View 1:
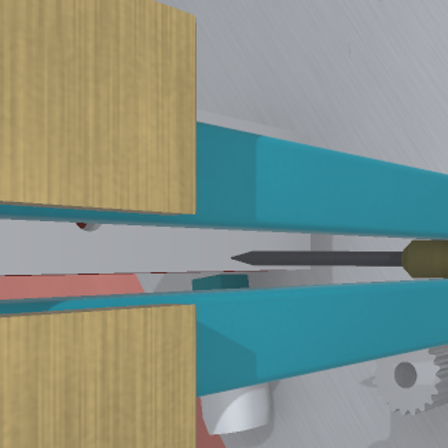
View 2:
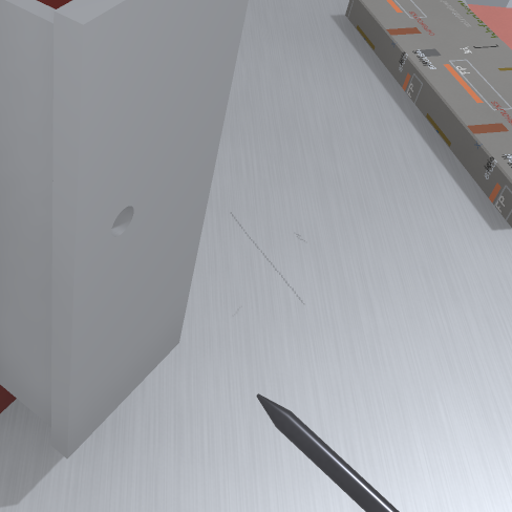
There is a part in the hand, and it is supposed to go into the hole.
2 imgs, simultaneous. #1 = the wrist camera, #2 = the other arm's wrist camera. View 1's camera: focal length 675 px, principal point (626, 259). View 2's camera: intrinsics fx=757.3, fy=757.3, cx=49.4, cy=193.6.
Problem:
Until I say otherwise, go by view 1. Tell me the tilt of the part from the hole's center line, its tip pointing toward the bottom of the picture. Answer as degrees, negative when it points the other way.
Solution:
-1.0
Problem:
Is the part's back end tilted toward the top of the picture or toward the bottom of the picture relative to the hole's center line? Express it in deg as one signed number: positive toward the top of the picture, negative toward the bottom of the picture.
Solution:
-1.0
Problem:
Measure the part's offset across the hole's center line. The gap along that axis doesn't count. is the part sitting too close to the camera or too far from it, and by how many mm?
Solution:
too far from the camera, 6.9 mm
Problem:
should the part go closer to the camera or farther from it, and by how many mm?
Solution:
closer to the camera, 6.9 mm
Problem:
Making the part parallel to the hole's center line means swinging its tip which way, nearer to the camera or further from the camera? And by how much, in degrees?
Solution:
Further, 16.1°
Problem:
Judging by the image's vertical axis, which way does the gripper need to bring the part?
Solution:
Up
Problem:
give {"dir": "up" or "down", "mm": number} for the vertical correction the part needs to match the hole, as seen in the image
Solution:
{"dir": "up", "mm": 9.7}
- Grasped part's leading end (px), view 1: (231, 257)
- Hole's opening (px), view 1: (89, 217)
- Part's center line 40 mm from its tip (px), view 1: (405, 259)
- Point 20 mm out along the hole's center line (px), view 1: (152, 216)
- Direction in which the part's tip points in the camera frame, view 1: [-1.00, -0.01, 0.03]
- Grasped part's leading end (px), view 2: (257, 394)
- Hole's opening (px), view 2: (122, 221)
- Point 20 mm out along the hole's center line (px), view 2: (217, 280)
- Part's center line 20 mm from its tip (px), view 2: (362, 493)
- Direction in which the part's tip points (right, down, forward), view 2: [-0.70, -0.65, 0.28]
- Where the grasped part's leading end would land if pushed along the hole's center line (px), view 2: (87, 278)
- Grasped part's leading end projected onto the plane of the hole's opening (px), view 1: (121, 258)
